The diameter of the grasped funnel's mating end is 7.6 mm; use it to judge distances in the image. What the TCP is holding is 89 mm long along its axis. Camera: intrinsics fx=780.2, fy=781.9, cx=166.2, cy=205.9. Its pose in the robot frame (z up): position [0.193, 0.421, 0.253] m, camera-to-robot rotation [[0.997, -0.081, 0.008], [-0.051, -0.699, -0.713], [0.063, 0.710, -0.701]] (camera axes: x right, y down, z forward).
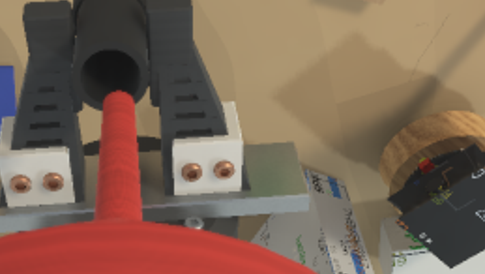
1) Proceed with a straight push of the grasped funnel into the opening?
Yes. It's lined up and straight, so guide it straight in.

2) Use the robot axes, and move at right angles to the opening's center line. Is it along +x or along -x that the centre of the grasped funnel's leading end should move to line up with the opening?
-x

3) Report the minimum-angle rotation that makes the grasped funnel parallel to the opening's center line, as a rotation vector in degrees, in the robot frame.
[0, 0, 0]

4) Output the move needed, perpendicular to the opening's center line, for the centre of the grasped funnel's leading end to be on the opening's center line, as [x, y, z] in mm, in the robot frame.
[-1.7, -0.6, 0.1]
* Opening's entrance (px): (110, 77)
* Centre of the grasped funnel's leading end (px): (118, 105)
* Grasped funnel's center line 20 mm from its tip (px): (118, 161)
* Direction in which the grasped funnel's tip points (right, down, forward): [-0.05, -0.58, 0.81]
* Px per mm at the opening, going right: 4.8
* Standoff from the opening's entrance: 13.6 mm
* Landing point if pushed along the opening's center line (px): (118, 74)
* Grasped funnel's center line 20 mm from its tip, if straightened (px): (119, 160)
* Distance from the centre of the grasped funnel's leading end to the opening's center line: 1.8 mm
